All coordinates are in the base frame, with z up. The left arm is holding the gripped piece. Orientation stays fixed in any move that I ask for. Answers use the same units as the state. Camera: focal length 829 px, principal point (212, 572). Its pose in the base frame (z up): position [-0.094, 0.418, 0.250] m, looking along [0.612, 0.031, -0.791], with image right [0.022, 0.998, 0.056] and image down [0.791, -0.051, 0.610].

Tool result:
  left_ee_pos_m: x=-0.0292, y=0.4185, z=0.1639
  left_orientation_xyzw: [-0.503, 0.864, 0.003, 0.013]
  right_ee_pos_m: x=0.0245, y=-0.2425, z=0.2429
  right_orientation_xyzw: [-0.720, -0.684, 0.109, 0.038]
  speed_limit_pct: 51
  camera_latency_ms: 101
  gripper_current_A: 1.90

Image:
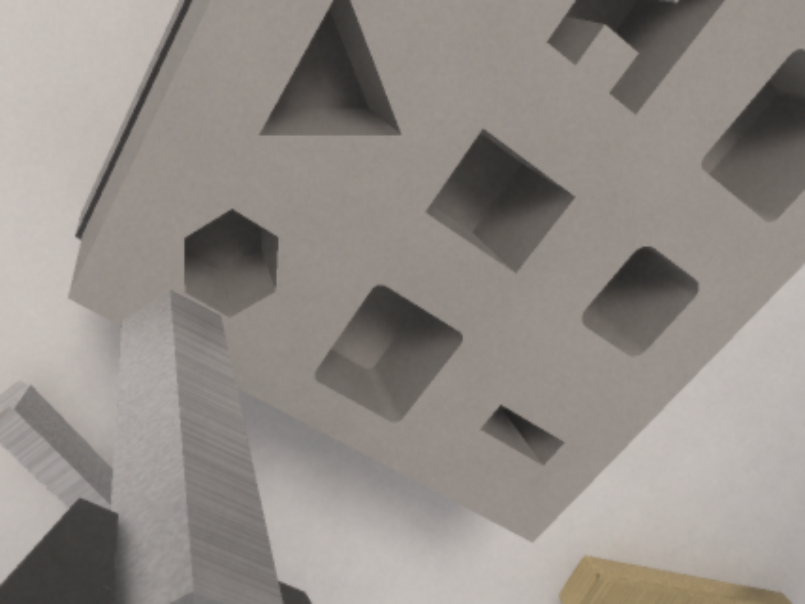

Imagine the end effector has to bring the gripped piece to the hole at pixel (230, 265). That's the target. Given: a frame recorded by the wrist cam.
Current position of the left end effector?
x=-0.0292, y=0.4185, z=0.1639

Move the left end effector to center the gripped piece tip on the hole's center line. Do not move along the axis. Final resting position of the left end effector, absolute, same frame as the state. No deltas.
x=-0.0380, y=0.4316, z=0.1639

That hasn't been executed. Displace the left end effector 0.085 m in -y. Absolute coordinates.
x=-0.0292, y=0.3335, z=0.1639

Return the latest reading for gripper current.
1.90 A
